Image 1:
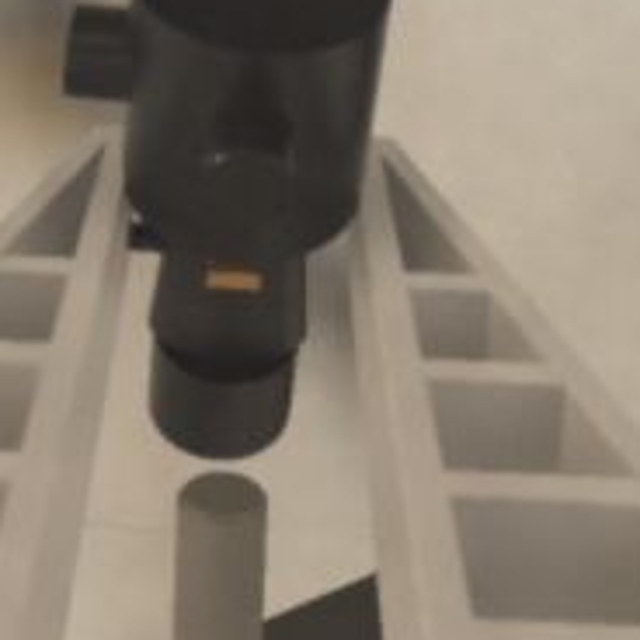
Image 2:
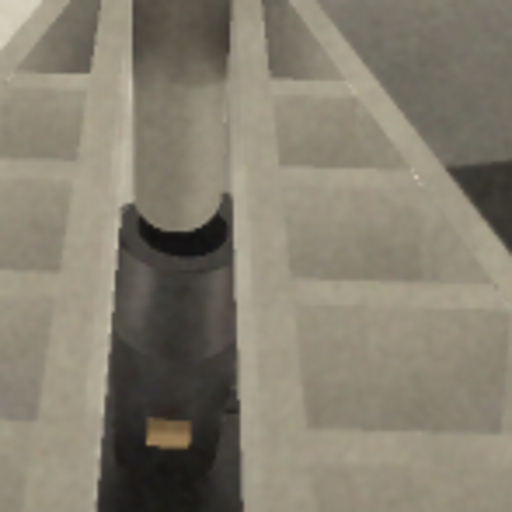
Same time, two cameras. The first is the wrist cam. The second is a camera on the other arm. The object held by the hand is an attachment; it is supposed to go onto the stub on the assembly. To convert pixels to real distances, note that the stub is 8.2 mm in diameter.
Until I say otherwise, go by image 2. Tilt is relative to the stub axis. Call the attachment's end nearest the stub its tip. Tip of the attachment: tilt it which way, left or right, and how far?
2.7° to the left
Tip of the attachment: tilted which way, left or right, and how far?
2.7° to the right
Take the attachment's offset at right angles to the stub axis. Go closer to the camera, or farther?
Closer.
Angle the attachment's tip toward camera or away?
toward
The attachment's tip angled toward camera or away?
away
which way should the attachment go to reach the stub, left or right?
left
